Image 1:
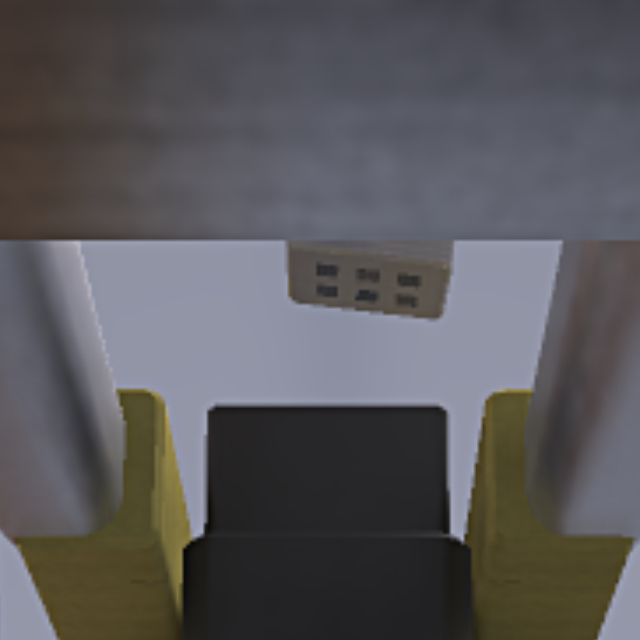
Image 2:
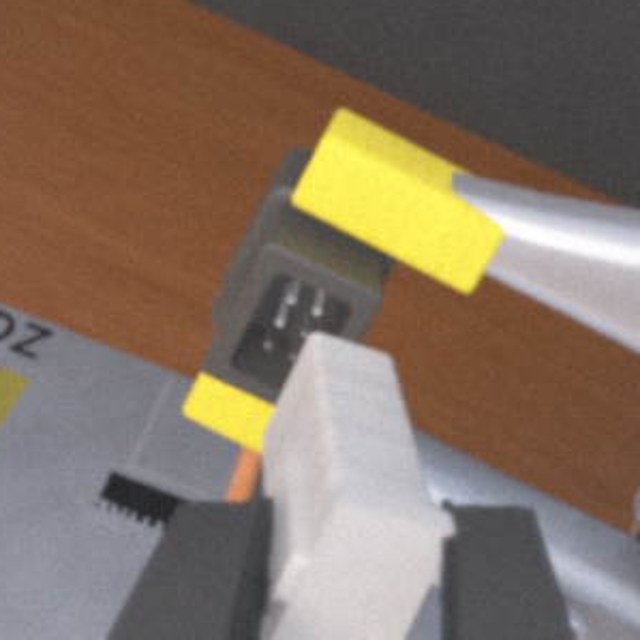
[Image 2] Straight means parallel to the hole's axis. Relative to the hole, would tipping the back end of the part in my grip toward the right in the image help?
No
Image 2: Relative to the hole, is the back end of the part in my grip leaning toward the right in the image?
Yes
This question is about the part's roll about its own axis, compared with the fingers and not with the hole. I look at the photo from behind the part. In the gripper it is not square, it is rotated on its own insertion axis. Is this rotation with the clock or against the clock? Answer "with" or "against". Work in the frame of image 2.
with
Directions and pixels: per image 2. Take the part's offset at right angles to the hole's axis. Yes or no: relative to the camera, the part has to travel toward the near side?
No
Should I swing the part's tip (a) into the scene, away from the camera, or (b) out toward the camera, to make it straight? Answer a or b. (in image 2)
b
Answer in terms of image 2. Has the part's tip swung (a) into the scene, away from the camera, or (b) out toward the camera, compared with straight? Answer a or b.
a
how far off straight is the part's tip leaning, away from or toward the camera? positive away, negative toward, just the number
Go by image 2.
+4°
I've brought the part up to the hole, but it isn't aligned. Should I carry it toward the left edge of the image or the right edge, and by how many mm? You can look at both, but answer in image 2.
The left edge, 5 mm
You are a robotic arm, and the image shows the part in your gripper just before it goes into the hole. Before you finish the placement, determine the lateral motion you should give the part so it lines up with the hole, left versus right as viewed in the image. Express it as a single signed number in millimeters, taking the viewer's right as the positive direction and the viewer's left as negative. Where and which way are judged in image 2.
-5 mm
